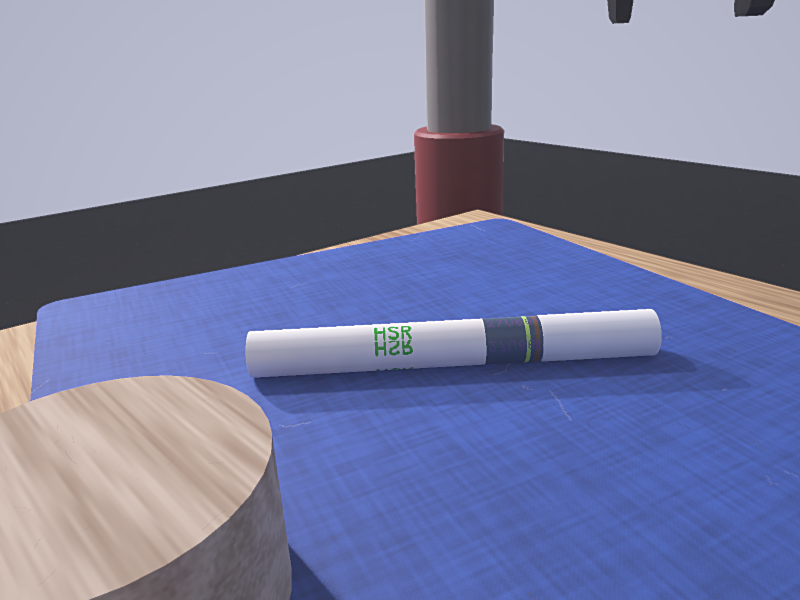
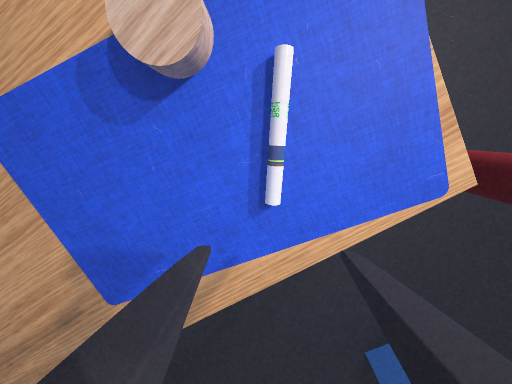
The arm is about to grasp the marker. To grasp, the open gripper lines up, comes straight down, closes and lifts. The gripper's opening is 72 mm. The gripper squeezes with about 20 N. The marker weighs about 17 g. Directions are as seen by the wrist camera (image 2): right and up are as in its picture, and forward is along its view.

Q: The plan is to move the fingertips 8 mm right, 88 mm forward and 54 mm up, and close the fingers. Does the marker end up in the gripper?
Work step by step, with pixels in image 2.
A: Open fingertips: [238, 170] and [310, 172]
Their height above the table: 9 mm
Way in: clear.
The fingers overlap it by 7 mm from their tips.
Width at the pads: 15 mm
Once gripped, the pads press on it about 5° from head-on.
Weight: about 17 g
Center of mass: [277, 134], 36 mm horizontally from the middle of where it's gripped
The pads can hold that.
Answer: Yes

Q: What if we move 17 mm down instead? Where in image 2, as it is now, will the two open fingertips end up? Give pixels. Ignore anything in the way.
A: [210, 278] and [340, 283]

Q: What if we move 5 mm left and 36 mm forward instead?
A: [215, 234] and [312, 237]

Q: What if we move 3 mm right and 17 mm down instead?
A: [216, 279] and [346, 284]

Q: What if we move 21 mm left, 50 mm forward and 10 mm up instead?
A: [200, 218] and [288, 221]
